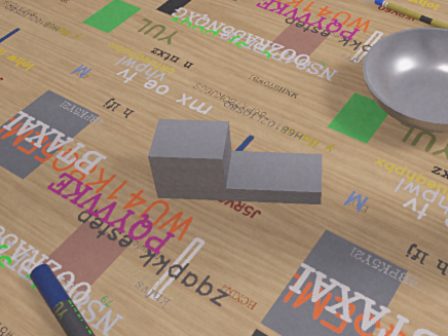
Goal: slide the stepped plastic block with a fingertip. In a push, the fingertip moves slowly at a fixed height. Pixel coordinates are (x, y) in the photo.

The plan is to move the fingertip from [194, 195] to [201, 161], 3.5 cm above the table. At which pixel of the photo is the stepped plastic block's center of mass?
[217, 164]

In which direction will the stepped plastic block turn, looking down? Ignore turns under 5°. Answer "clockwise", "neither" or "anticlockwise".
clockwise
